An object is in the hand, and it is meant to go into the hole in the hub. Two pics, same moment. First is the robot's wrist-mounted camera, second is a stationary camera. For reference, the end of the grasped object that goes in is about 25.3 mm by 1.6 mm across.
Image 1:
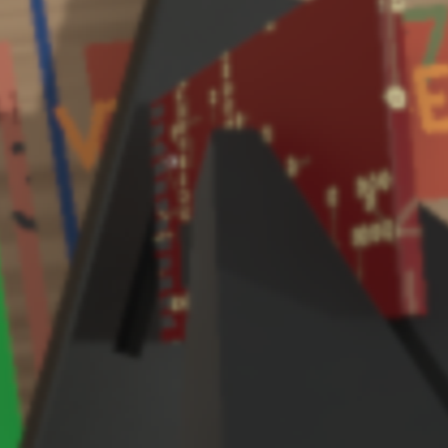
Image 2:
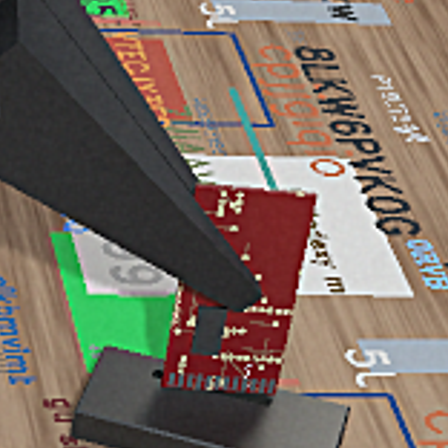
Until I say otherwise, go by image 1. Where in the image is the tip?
x=163, y=221
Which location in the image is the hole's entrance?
x=159, y=234
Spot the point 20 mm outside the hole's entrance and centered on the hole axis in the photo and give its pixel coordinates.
x=229, y=209
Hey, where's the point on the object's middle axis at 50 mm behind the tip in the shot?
x=395, y=133
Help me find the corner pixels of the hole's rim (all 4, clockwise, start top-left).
x=178, y=112, x=204, y=120, x=139, y=360, x=112, y=351
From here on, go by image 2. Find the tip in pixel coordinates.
x=218, y=389
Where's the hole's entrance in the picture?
x=211, y=387
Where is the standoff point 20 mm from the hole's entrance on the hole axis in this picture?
x=226, y=312
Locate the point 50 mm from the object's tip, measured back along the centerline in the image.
x=255, y=192
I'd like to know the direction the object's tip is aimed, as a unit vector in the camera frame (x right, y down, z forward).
[-0.12, 0.79, 0.59]
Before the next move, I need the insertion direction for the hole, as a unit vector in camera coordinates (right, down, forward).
[-0.12, 0.79, 0.59]
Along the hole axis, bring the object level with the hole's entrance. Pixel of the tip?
x=218, y=389
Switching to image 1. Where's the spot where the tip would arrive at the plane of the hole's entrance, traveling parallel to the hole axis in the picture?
x=162, y=221
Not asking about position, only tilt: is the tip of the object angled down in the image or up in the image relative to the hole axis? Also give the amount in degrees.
0.0°
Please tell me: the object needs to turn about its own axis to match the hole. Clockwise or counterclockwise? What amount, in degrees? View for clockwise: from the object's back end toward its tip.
Clockwise, 17.9°
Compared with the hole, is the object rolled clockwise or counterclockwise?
Counterclockwise
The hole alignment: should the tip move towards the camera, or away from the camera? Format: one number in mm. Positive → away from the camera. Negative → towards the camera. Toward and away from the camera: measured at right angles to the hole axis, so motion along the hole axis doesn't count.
-0.9
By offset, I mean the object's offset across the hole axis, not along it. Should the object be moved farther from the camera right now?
No
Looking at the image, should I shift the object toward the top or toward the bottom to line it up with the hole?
Shift it toward the bottom of the image.
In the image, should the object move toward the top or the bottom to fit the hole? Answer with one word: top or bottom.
bottom
